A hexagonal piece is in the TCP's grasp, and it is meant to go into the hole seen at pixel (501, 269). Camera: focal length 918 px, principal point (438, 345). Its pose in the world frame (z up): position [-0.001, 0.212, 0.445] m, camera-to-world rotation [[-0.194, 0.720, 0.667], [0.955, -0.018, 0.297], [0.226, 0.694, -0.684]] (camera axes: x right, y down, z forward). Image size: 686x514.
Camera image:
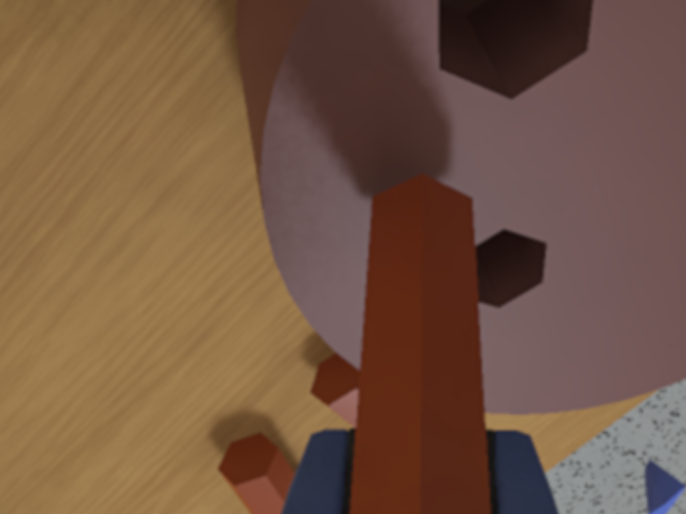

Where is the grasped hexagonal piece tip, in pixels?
(422, 220)
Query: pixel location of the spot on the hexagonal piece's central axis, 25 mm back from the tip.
(421, 309)
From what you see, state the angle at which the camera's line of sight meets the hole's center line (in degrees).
44°
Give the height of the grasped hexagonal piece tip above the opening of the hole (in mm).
9.4 mm
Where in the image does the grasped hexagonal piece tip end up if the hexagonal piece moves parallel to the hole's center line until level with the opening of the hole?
(412, 192)
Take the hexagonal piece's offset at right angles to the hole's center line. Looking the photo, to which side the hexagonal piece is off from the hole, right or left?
Left
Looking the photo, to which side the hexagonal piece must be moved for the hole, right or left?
Right
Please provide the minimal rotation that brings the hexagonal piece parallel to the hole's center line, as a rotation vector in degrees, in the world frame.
[-12, -3, 0]
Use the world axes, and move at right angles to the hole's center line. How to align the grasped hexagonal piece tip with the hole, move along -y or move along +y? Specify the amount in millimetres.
+y, 24.2 mm
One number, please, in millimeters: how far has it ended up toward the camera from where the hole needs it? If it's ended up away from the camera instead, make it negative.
+29.1 mm
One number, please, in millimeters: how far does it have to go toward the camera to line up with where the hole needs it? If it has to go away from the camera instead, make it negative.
-29.1 mm
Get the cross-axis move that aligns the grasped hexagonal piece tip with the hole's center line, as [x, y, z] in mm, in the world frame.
[19.9, 24.2, 0.0]
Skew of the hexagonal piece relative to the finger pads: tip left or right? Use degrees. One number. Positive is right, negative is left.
0
